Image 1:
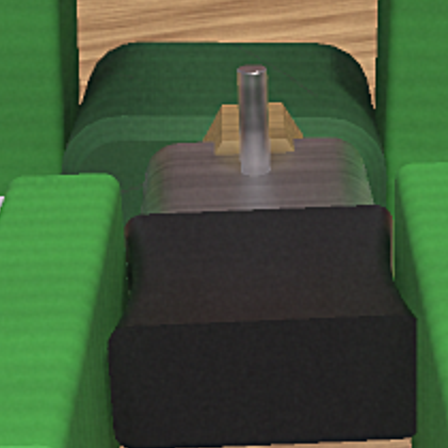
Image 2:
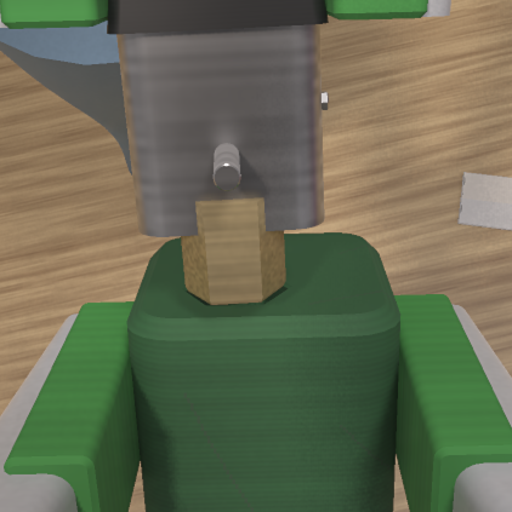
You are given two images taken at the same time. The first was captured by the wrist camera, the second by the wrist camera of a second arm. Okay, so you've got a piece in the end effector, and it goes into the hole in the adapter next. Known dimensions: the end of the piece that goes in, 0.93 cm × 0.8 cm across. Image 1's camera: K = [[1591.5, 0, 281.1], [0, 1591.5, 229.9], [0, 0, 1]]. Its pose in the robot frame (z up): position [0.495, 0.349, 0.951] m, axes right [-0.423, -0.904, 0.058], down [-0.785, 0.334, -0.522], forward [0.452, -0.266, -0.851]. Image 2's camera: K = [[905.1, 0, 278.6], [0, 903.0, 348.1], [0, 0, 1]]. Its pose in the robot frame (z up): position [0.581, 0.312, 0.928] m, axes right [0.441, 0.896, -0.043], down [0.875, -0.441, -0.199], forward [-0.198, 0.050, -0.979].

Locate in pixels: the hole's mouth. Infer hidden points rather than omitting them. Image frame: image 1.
[256, 231]

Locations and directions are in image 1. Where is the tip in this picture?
[253, 150]

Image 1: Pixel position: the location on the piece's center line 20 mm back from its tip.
[259, 247]

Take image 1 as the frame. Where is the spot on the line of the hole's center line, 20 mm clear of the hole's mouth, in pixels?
[256, 339]

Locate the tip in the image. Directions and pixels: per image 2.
[236, 288]

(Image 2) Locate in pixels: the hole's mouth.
[236, 287]

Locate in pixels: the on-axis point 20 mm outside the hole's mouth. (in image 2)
[228, 85]

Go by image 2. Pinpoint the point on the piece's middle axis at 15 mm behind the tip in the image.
[225, 124]

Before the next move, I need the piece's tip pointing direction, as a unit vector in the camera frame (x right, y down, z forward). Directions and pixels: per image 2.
[0.04, 0.91, 0.42]

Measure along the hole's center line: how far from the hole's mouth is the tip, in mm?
3.0 mm

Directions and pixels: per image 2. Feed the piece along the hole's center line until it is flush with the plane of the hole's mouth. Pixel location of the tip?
[237, 318]

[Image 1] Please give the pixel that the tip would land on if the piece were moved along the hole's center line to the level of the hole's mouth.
[253, 137]

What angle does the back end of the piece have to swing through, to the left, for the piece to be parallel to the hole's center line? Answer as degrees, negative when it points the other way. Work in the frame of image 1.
1

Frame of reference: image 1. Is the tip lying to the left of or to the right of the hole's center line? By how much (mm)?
left, 0.3 mm

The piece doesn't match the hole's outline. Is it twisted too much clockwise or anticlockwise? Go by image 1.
anticlockwise

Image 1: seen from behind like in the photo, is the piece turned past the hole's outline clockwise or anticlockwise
anticlockwise

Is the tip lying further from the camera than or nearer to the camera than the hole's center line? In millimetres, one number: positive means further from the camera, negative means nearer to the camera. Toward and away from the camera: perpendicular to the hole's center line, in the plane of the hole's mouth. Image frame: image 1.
-8.2

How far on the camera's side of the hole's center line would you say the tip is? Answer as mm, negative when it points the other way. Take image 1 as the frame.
8.2

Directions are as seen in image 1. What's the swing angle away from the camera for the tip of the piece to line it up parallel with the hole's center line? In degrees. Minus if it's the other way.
-1

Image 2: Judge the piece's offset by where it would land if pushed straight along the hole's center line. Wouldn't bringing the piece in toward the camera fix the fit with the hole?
No

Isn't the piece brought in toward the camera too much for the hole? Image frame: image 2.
Yes
